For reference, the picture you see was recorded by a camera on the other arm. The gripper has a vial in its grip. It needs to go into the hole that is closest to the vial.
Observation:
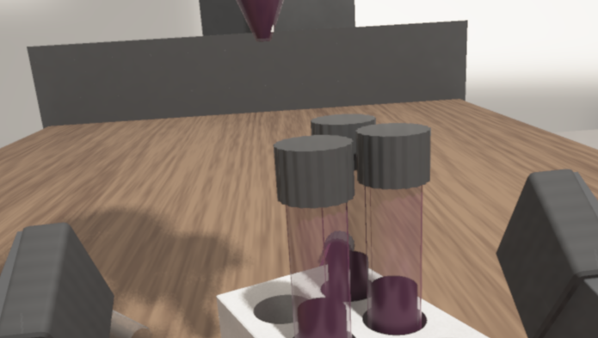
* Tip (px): [263, 41]
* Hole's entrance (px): [283, 308]
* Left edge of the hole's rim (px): [253, 311]
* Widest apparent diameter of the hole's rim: 61 px
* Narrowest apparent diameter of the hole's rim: 29 px
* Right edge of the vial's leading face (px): [270, 40]
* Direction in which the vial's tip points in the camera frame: [0.06, 0.95, 0.31]
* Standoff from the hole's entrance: 86.1 mm
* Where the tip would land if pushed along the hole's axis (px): [283, 302]
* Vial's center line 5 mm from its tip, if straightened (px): [262, 23]

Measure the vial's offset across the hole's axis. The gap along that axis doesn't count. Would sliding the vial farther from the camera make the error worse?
Yes

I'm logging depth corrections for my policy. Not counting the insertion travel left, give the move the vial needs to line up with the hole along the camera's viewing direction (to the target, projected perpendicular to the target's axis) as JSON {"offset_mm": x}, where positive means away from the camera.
{"offset_mm": -4.5}
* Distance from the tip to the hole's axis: 4.5 mm
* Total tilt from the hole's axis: 0°
